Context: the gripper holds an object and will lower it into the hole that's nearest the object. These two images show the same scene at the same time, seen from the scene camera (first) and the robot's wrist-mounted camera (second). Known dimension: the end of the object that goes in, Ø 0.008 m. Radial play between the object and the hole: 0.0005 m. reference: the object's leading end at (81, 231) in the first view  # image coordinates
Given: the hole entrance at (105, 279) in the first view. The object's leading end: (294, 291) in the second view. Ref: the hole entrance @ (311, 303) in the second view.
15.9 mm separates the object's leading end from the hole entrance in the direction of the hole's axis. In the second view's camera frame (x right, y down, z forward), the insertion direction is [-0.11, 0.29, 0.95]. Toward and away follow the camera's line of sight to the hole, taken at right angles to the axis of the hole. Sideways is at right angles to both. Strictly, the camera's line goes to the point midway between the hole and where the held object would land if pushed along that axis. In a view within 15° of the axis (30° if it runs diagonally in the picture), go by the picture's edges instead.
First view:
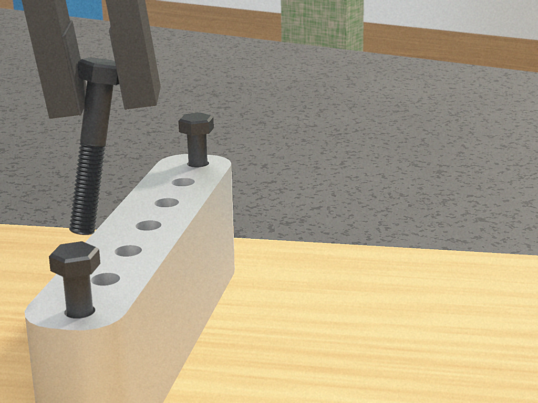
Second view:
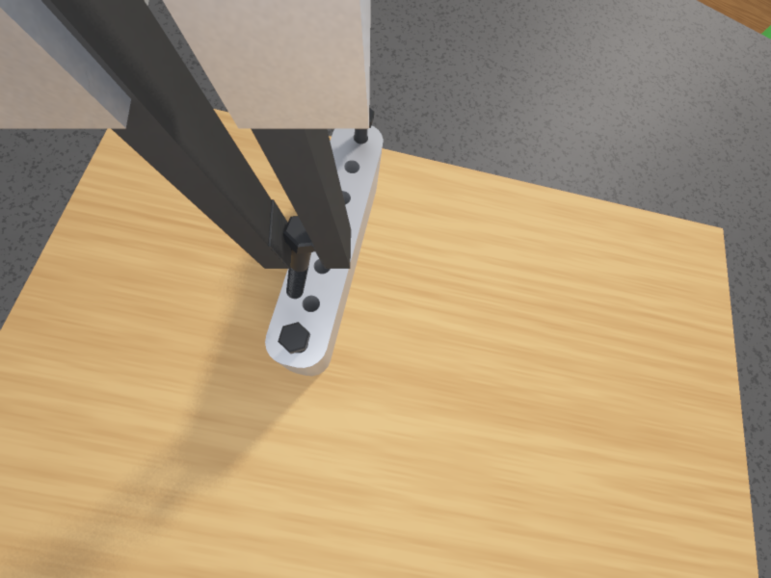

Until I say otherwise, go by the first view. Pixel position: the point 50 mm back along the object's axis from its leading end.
(101, 70)
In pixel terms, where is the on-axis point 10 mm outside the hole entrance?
(102, 250)
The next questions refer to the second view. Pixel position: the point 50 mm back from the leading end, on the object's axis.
(304, 233)
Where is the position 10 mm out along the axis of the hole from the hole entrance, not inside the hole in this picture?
(309, 298)
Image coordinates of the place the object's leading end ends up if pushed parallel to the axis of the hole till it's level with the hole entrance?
(298, 301)
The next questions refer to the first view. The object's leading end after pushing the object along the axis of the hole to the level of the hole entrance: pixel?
(86, 277)
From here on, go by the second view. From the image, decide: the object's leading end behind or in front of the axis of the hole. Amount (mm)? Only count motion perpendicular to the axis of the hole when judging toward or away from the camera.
behind, 3.6 mm
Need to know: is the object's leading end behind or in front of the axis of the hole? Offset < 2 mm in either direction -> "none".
behind
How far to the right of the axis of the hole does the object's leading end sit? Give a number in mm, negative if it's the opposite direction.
-5.2
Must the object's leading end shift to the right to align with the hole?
yes
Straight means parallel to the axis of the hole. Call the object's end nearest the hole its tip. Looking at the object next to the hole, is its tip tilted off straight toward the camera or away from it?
Its tip is tilted off toward the camera.
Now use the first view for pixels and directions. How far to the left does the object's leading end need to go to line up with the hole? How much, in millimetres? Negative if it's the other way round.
-5.9
